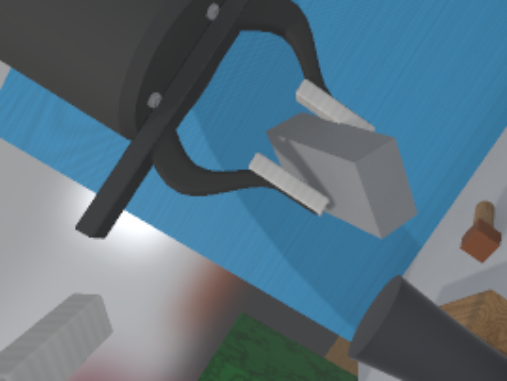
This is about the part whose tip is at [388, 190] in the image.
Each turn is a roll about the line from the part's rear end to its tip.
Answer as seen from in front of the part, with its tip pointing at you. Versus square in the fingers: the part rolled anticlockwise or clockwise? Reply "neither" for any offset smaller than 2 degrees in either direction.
Clockwise
